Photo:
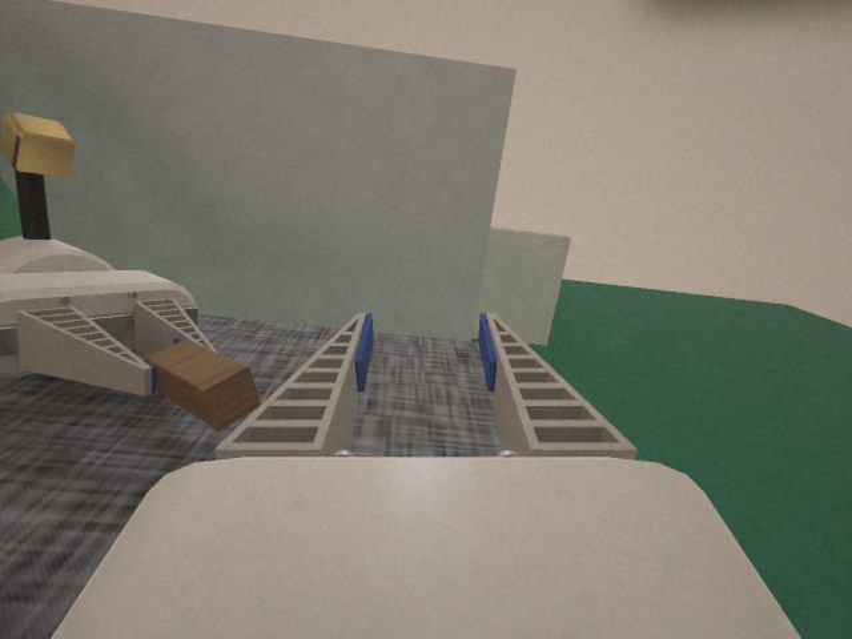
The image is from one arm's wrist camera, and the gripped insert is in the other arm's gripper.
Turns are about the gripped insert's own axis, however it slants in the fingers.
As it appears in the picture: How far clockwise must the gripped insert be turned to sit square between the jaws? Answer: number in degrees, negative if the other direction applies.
17
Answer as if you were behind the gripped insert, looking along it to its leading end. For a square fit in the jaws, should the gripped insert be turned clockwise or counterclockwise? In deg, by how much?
counterclockwise, 17°
